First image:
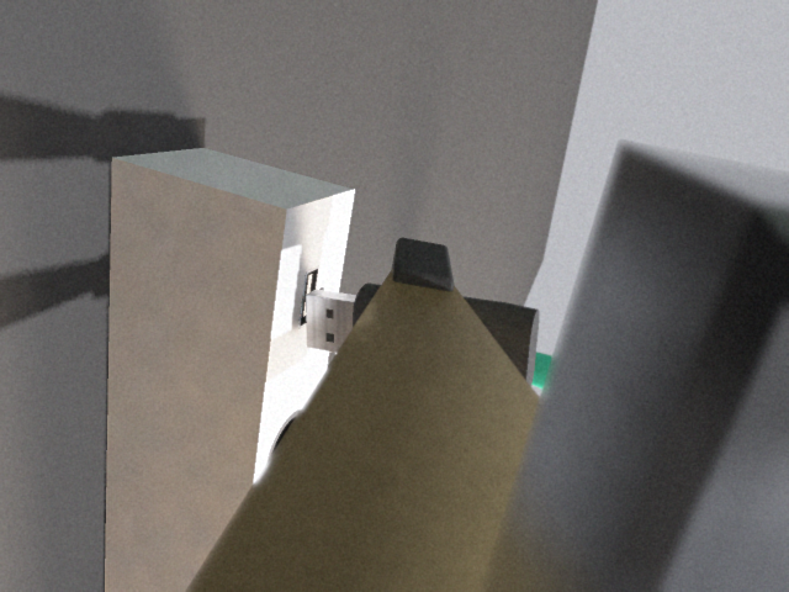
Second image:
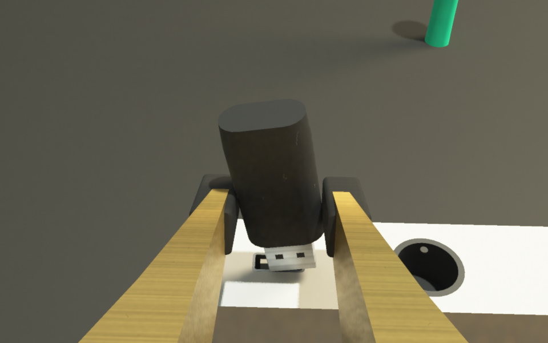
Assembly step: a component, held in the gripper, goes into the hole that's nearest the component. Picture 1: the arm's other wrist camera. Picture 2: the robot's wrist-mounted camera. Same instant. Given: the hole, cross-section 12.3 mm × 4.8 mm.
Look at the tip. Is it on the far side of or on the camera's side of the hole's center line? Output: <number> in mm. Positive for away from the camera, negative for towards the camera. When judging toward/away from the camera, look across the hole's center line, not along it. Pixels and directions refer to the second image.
-2
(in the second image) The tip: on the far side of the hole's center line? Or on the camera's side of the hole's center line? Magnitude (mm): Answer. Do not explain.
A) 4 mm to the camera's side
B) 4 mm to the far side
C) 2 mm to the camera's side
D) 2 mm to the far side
C
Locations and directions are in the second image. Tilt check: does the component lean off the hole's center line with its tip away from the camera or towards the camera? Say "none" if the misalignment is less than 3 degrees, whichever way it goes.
none
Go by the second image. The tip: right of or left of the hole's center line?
right
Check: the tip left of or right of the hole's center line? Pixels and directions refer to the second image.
right
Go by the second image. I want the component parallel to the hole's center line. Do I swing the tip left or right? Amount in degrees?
10 degrees left
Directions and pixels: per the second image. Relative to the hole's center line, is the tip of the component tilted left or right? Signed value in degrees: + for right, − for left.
+10
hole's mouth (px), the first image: (309, 297)
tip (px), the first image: (310, 318)
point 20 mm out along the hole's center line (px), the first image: (393, 326)
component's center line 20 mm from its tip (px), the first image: (398, 333)
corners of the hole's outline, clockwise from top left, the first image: (307, 273), (318, 267), (310, 319), (299, 326)
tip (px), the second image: (293, 263)
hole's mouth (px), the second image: (278, 262)
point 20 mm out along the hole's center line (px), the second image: (279, 209)
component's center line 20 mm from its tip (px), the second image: (281, 209)
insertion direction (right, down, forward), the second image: [-0.01, 0.74, 0.67]
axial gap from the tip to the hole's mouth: 2 mm
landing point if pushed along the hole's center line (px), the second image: (292, 268)
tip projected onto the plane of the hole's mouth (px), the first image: (302, 315)
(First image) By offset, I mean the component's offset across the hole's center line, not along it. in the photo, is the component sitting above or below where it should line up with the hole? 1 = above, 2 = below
2
